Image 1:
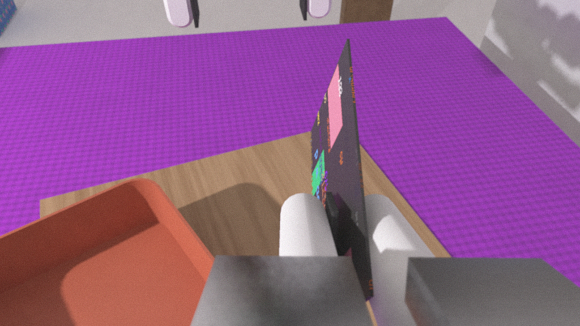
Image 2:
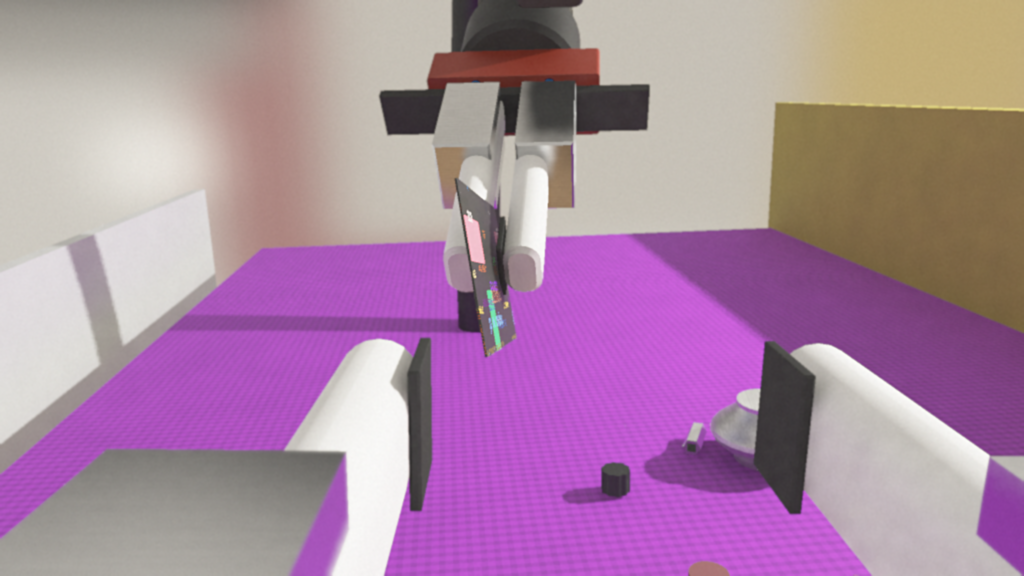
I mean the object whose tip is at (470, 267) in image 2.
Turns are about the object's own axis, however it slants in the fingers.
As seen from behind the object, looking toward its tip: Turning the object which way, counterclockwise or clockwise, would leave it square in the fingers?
counterclockwise

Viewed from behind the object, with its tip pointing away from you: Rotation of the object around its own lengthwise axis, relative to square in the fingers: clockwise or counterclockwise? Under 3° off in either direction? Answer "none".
clockwise
